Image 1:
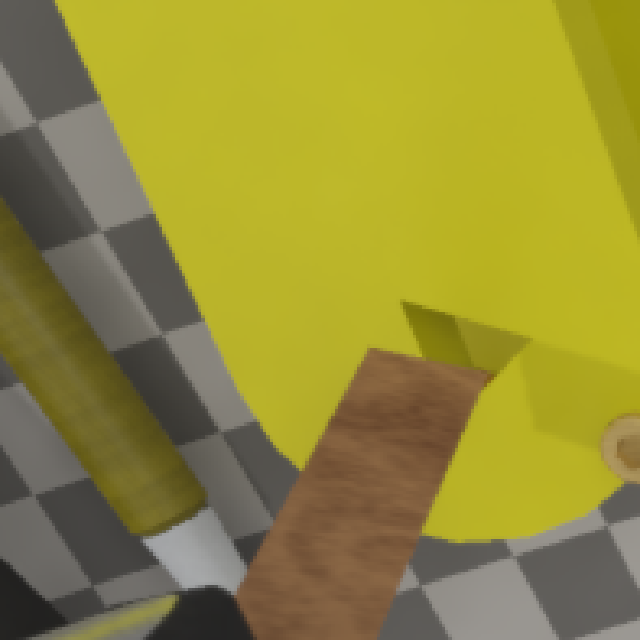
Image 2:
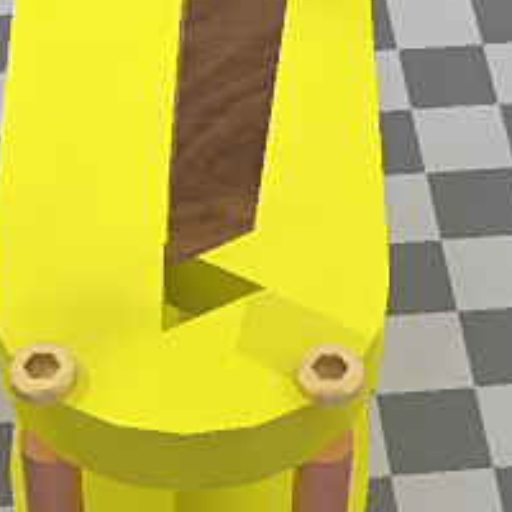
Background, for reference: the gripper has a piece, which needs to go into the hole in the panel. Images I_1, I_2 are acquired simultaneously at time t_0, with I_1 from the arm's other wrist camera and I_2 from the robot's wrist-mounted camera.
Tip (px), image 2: (195,230)
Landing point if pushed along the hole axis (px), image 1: (461,356)

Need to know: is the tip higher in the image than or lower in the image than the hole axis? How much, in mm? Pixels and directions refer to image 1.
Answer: 0.2 mm lower
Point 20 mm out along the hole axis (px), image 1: (360,442)

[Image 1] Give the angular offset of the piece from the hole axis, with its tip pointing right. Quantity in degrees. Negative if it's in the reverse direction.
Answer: -5

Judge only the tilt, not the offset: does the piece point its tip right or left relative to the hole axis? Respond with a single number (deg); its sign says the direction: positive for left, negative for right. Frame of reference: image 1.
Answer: +5
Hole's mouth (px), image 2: (197,287)

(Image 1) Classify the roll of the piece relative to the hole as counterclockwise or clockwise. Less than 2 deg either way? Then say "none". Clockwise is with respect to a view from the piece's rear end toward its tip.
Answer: none
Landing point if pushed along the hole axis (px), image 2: (196,288)
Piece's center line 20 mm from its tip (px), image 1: (359,529)
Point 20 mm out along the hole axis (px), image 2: (196,114)
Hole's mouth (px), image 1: (461,354)

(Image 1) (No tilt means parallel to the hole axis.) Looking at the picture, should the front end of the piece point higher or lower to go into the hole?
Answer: lower

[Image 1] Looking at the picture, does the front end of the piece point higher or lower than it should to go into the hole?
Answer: higher
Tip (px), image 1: (427,386)
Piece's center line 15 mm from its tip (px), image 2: (206,124)
